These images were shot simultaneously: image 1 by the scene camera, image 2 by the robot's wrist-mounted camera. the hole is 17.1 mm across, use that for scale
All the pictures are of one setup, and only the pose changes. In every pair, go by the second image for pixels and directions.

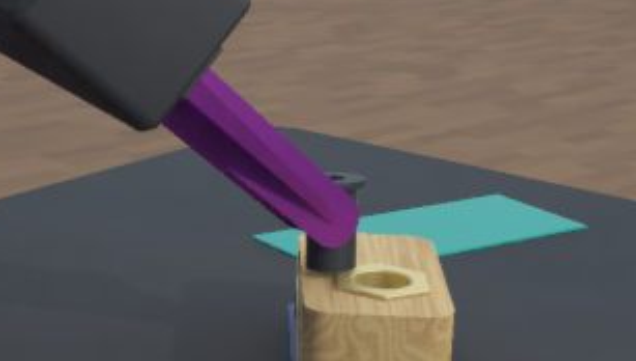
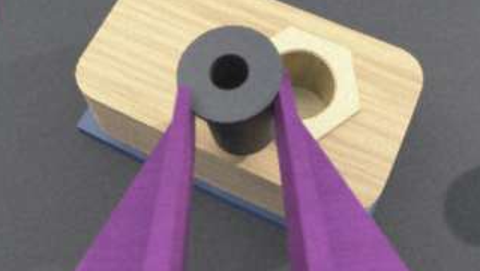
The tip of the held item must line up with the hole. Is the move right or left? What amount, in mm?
Right, 11.4 mm
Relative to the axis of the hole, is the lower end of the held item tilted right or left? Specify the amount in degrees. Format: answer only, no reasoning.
Right, 5.8 deg
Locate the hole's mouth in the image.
(298, 83)

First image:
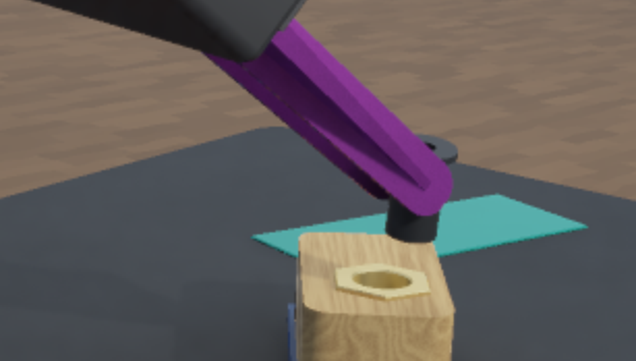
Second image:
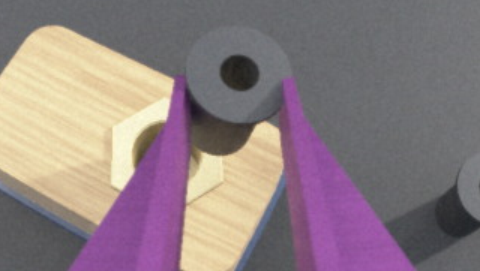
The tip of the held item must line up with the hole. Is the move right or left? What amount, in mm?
Left, 12.4 mm
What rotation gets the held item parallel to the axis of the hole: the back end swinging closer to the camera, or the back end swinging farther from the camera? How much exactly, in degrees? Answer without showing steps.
Farther, 0.7 deg
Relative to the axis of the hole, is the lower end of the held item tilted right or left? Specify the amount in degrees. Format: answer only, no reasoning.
Left, 7.1 deg
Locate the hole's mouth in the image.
(165, 153)

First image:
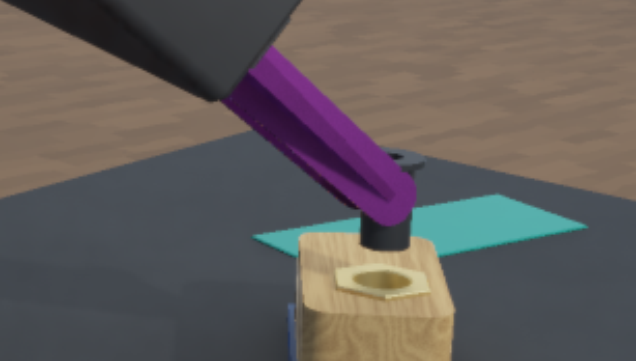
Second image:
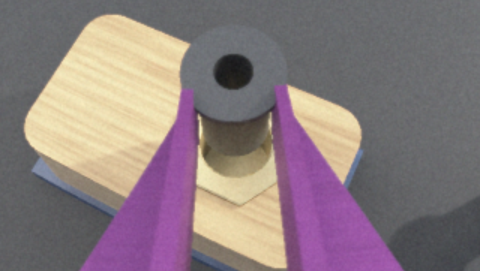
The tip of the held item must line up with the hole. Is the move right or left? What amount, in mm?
0.0 mm
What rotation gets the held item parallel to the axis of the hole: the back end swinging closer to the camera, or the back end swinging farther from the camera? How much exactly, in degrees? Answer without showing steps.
0.0 deg
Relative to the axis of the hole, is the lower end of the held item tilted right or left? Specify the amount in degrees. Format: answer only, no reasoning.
0.0 deg
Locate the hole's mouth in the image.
(235, 141)
